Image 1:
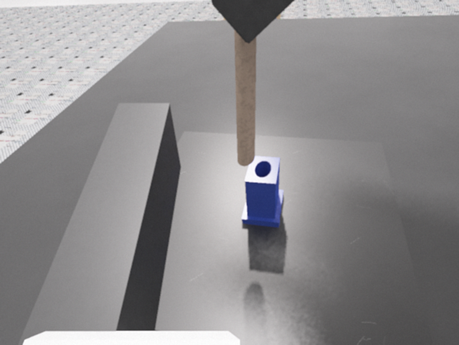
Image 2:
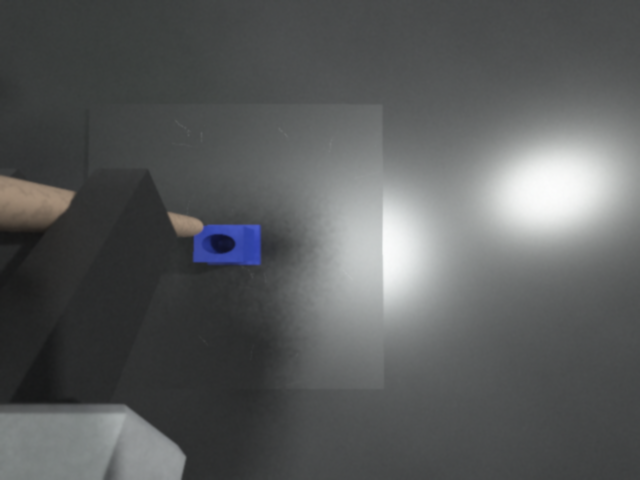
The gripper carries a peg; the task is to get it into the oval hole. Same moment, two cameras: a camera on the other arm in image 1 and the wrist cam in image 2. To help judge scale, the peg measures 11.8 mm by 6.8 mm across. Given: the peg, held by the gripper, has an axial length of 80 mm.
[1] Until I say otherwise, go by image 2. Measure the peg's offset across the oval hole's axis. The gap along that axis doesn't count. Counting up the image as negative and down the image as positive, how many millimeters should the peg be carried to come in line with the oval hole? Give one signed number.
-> +4.7 mm
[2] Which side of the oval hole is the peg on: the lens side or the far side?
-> the far side
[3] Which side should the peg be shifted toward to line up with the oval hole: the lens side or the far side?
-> the lens side
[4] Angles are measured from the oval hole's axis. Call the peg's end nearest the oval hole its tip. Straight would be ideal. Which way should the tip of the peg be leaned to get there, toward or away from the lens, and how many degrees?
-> Toward the lens, 3.5°
